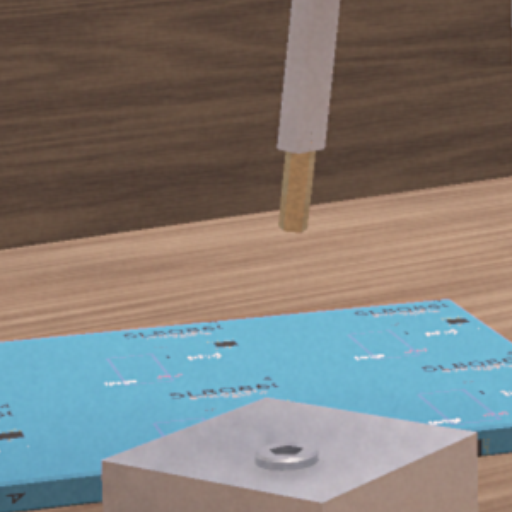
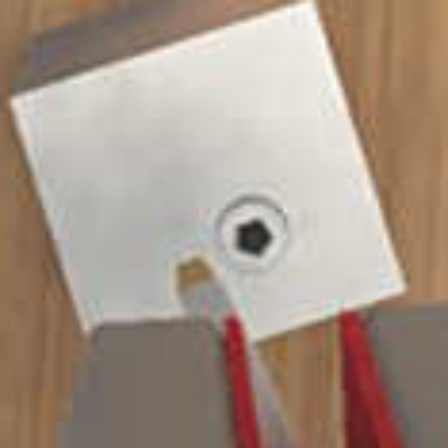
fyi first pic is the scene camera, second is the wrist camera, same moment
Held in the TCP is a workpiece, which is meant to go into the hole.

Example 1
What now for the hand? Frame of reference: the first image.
Swing the workpiece's tail end 7° to the left and 3° further from the camera, pivoting on its tip. Move the workpiece 1.7 mm to the left and 11.0 mm nearer to the camera. Then slide it straight in.
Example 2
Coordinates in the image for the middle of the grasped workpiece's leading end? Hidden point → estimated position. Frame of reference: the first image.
x=292, y=229
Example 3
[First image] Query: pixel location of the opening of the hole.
x=286, y=450
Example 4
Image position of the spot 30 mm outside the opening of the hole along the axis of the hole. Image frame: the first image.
x=280, y=239
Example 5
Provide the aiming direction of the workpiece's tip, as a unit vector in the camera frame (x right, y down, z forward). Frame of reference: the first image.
[-0.12, 0.98, 0.16]
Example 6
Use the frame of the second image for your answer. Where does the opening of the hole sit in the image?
x=253, y=237
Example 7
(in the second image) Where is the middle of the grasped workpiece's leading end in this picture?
x=194, y=276
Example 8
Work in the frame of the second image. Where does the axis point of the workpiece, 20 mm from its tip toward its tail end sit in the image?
x=227, y=356
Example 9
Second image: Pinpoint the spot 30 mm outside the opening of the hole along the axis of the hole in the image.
x=276, y=357
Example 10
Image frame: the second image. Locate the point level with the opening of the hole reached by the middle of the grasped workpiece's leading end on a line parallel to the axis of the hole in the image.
x=186, y=174
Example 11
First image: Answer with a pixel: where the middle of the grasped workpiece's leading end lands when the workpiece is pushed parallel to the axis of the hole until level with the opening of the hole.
x=298, y=427
